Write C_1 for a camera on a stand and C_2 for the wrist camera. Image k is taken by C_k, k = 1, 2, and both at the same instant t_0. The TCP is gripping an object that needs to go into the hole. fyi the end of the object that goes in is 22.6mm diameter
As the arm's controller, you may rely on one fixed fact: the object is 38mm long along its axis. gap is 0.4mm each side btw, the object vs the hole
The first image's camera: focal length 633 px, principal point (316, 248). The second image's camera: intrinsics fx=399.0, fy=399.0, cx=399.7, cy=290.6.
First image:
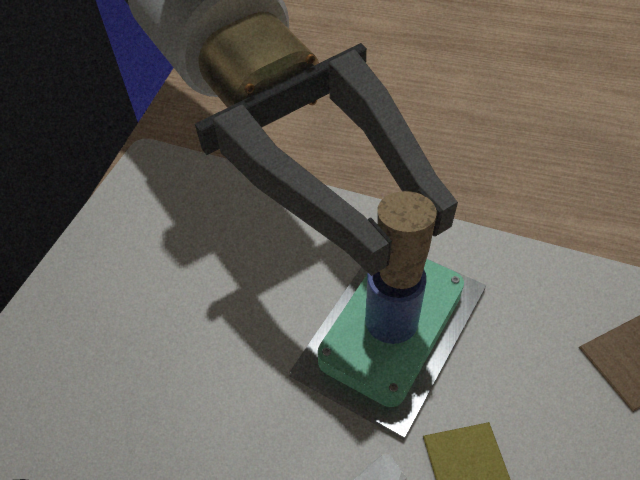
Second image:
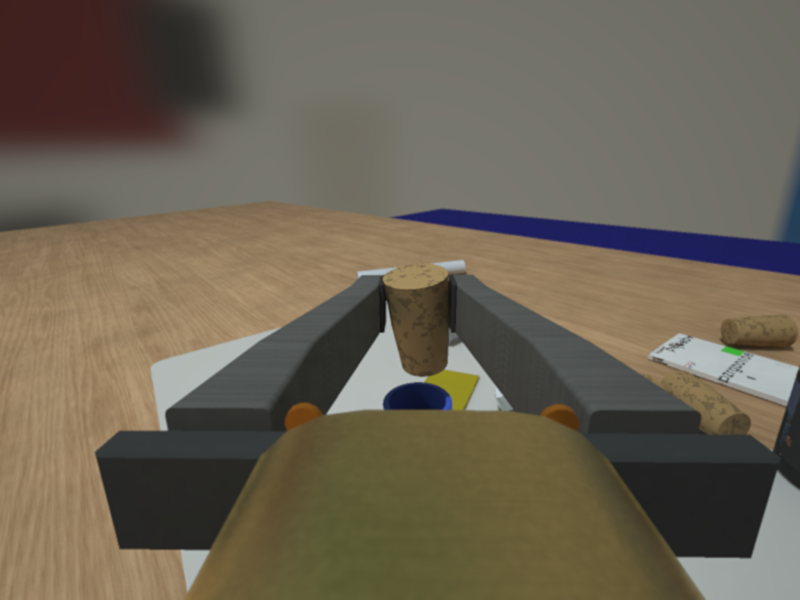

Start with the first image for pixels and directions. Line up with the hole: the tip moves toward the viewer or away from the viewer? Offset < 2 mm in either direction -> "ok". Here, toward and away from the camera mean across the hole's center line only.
away
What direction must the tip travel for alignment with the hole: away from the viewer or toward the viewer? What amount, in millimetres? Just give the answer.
6.8 mm away
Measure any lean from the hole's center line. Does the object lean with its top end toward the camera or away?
away
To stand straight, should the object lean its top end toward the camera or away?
toward
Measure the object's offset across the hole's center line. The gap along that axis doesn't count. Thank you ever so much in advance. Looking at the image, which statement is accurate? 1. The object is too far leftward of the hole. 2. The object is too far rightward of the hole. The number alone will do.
2
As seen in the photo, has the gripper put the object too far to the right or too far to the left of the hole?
It has put it too far to the right.
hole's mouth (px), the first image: (397, 276)
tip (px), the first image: (400, 272)
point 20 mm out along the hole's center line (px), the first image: (400, 252)
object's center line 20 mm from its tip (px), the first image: (403, 242)
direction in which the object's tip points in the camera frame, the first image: [0.03, 0.68, 0.73]
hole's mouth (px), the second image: (417, 400)
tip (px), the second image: (424, 362)
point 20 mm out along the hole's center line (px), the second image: (415, 356)
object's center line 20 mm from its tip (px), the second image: (420, 319)
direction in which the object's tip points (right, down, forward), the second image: [0.12, 0.90, 0.41]
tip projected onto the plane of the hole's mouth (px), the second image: (425, 391)
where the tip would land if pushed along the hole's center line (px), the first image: (398, 289)
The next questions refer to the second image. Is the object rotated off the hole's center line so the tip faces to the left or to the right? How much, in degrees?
4° right
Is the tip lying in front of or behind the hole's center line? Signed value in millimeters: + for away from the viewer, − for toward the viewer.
6.0
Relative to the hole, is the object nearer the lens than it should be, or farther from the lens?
Farther
